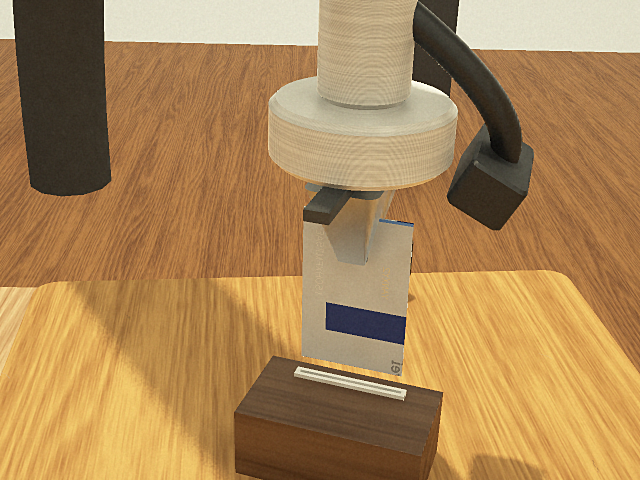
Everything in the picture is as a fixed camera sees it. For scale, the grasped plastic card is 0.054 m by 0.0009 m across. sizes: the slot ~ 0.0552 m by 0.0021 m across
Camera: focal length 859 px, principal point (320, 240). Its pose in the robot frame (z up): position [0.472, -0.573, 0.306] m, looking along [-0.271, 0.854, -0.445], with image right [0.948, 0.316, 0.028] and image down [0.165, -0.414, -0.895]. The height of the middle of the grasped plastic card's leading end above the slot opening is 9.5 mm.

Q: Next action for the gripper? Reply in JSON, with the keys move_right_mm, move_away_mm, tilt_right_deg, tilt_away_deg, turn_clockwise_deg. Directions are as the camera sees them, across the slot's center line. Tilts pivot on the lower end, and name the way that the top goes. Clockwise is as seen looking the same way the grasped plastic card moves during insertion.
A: {"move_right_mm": -0.1, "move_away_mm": -0.4, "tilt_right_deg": 0, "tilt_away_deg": 0, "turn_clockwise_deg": 0}
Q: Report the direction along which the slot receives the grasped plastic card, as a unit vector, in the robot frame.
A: [0.00, 0.00, -1.00]
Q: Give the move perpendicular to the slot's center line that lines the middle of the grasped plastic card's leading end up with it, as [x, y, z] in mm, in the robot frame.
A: [0.0, -0.4, 0.0]
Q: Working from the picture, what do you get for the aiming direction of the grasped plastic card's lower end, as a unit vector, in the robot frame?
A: [0.01, 0.00, -1.00]
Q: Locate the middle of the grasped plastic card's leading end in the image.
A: (350, 365)
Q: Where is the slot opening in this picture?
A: (349, 381)
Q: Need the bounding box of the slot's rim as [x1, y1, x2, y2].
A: [299, 369, 401, 393]
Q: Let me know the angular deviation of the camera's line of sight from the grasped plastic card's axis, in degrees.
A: 55 deg
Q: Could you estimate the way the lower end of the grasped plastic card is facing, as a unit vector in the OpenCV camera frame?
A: [-0.02, 0.90, 0.44]
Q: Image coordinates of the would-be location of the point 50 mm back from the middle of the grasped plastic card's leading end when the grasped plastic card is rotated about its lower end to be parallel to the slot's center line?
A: (355, 281)
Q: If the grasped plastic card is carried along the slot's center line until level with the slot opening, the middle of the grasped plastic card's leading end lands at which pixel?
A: (350, 380)
